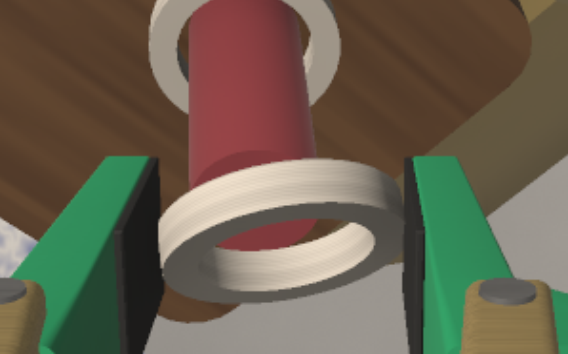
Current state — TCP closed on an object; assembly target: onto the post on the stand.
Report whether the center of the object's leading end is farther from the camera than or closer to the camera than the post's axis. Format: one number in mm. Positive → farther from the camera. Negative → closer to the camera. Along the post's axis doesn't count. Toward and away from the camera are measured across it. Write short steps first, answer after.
Leading end at x=279, y=215, post at x=256, y=203
Gap along the axis ≈ 12.5 mm
Pushed straight on, it lands at x=273, y=152
Its miss has a component of 49.6 px closer to the camera
Scale that way ≈ 6.23 px/mm
Offset = 49.6 / 6.23 = 8.0 mm
Final answer: -8.0
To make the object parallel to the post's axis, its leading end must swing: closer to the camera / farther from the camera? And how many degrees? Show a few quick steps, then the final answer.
If it were straight, the object would be seen about 39° from end-on
It's seen about 66° from end-on
Its rear end leans 66 - 39 = 27° farther from the camera, so its leading end points closer to the camera
Final answer: 27° farther
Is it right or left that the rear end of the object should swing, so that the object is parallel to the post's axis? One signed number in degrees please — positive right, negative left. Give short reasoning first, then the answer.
Leading end at x=279, y=215
10 mm back along its center line: x=293, y=293
If it were straight, that would be at x=285, y=271
The difference has a component of 7.1 px right
At about 8.88 px/mm, that's 7.1 / 8.88 = 0.8 mm
Its rear end leans asin(0.8 / 10) = 5° that way, so its leading end points left
Final answer: -5
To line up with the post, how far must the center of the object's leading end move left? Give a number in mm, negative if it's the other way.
2.8
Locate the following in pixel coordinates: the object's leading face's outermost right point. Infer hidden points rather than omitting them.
x=399, y=196
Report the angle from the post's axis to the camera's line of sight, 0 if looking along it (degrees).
39
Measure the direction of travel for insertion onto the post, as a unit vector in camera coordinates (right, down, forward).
[-0.10, -0.61, 0.79]
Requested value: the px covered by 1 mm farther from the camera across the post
6.1
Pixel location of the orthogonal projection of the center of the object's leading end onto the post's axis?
x=260, y=267
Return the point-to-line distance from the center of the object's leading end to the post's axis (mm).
8.4
